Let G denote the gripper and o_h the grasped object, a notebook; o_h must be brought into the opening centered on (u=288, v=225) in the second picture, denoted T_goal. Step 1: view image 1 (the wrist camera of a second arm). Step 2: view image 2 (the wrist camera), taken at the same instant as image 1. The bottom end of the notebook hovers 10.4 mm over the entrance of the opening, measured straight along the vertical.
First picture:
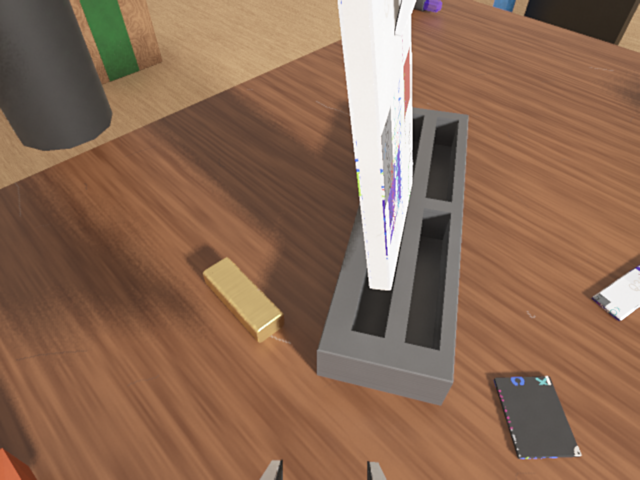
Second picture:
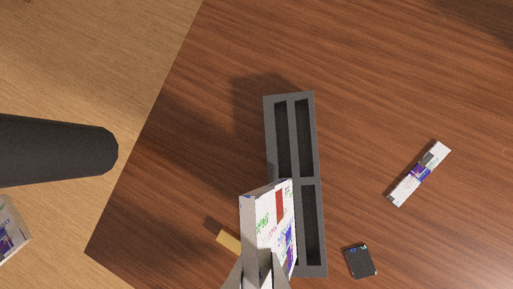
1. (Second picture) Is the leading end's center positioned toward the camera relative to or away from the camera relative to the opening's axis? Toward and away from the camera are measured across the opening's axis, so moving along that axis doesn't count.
toward
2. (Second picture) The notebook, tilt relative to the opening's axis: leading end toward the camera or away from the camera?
away
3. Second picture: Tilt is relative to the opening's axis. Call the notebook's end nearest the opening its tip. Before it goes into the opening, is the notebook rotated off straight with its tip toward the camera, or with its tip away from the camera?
It's rotated with its tip away from the camera.
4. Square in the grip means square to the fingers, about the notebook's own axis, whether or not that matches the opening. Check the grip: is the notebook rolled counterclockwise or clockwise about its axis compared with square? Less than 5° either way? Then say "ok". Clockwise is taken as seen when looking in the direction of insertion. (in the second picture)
ok
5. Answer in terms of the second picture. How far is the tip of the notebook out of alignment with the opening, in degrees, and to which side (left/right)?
9.9 degrees, right
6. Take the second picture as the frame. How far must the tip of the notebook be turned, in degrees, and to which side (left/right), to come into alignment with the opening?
9.9 degrees, left
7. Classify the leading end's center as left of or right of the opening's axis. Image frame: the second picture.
right
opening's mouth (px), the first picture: (383, 260)
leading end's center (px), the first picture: (393, 227)
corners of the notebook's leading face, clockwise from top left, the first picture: (396, 179), (412, 180), (390, 290), (370, 288)
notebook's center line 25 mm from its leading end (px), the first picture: (391, 184)
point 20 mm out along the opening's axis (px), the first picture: (388, 231)
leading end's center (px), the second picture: (289, 216)
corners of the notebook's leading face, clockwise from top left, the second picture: (283, 178), (291, 177), (296, 257), (288, 256)
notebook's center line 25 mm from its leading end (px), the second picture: (285, 224)
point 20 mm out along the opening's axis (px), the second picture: (288, 232)
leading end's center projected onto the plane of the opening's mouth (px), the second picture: (289, 213)
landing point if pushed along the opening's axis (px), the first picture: (391, 242)
